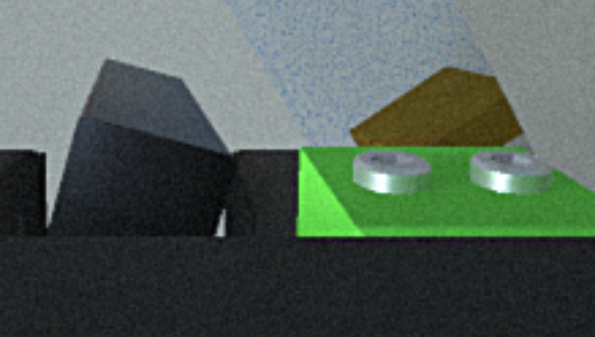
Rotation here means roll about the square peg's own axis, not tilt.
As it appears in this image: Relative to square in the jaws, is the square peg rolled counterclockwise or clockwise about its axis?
clockwise
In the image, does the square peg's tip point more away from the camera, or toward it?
away
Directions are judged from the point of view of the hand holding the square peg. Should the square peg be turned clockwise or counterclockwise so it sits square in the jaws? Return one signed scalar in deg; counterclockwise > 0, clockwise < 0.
15
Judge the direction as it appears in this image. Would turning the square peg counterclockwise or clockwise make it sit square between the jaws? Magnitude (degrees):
15° counterclockwise
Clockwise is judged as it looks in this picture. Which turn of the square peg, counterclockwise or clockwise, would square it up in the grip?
counterclockwise
